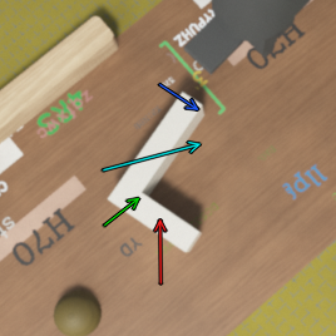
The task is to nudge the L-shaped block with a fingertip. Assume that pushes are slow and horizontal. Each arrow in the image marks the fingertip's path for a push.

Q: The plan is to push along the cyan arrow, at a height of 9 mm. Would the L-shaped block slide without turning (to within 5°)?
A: No.

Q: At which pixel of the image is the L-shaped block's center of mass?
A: (160, 178)

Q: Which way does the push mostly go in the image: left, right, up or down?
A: right

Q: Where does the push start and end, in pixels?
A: From (103, 170) to (199, 144)
